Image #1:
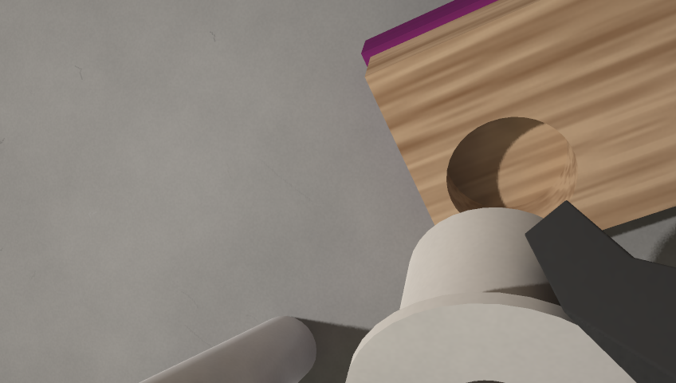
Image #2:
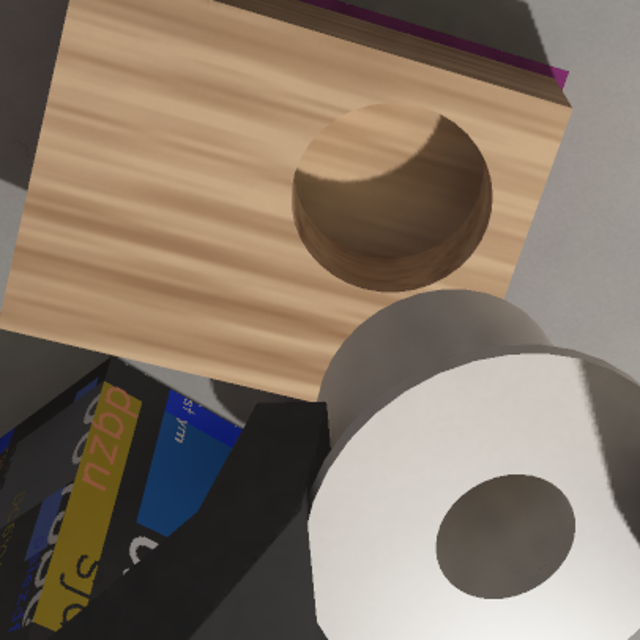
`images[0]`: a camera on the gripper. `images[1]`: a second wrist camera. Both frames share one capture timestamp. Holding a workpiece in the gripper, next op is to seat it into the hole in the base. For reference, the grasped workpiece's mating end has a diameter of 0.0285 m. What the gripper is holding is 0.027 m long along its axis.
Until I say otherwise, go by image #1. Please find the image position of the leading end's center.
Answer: [496, 281]
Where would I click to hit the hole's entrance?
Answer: [511, 177]
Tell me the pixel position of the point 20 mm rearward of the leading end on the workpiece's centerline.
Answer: [493, 375]
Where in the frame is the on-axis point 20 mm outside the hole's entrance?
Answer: [522, 220]
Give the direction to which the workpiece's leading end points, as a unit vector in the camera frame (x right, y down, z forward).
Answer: [0.22, -0.53, 0.82]
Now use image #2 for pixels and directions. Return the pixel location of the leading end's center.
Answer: [441, 405]
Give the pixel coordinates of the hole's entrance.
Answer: [392, 200]
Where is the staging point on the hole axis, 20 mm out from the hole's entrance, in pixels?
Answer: [399, 253]
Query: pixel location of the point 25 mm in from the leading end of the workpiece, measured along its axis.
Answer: [500, 524]
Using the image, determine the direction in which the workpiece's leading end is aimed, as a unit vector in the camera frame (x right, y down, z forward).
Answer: [-0.26, -0.36, 0.89]
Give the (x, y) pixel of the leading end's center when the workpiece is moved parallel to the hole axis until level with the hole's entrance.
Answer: [417, 249]
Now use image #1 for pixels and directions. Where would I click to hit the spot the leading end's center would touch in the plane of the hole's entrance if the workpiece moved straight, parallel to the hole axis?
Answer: [477, 163]
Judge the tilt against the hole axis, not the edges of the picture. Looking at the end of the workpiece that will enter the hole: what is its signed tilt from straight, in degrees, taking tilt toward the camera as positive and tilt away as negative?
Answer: 5°
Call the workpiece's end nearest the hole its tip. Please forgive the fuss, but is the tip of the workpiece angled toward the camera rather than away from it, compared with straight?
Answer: Yes
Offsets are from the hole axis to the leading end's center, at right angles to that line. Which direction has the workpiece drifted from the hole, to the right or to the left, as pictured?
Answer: It has drifted to the left.
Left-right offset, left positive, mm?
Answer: 7 mm
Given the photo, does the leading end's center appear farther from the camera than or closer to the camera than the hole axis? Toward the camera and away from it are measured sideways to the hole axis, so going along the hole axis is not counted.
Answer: closer
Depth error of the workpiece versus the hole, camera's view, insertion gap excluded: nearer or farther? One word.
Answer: nearer
